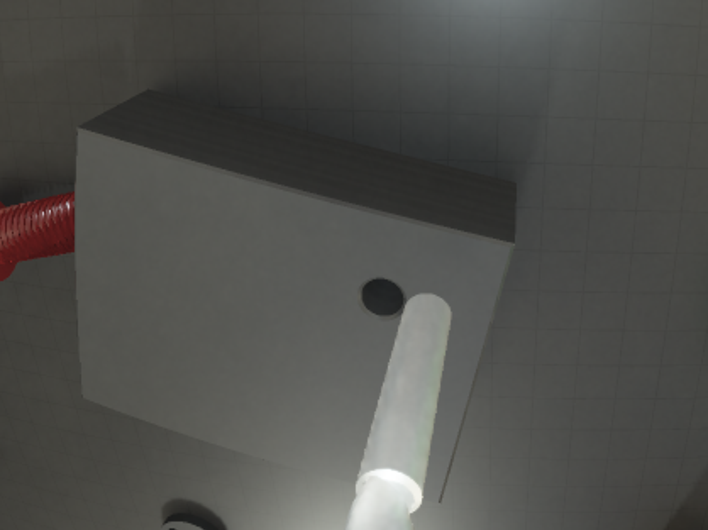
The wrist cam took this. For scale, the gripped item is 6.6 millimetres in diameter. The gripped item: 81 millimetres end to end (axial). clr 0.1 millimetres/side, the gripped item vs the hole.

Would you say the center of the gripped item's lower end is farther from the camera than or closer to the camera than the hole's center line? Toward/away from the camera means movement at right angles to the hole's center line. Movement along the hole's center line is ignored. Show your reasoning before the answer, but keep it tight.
Leading end at (428, 311), hole at (381, 299)
Gap along the axis ≈ 11.6 mm
Pushed straight in, it lands at (437, 273)
Its miss has a component of 41.1 px closer to the camera
Scale that way ≈ 5.61 px/mm
Offset = 41.1 / 5.61 = 7.3 mm
Final answer: Closer
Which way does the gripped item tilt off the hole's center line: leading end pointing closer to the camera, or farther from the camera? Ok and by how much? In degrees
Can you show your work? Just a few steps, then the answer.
If it were straight, the gripped item would be seen about 31° from end-on
It's seen about 31° from end-on
Its tail end leans 31 - 31 = 0°
Final answer: 0°
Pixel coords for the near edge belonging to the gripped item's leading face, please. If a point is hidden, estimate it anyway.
(433, 296)
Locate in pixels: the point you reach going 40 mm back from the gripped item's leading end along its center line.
(382, 525)
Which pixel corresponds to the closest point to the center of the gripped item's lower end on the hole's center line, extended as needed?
(367, 339)
